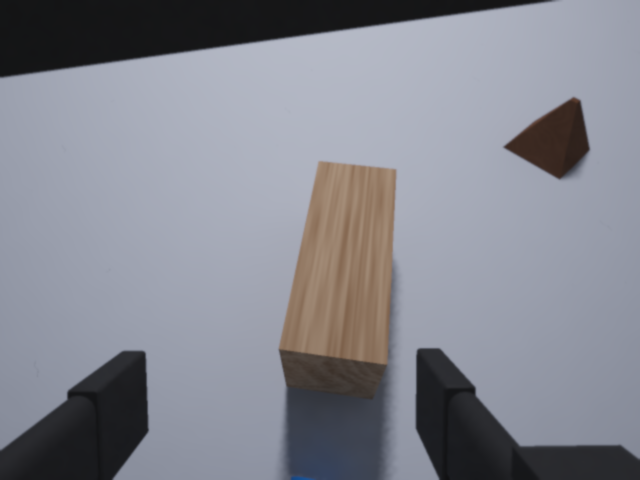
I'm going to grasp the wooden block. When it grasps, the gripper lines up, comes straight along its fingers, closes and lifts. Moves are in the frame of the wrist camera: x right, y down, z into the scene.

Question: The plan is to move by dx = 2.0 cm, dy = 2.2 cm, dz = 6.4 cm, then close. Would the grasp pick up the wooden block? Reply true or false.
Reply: true

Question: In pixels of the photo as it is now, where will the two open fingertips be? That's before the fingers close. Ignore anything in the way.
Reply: (250, 388) and (425, 386)

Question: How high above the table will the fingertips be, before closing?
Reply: 1.3 cm
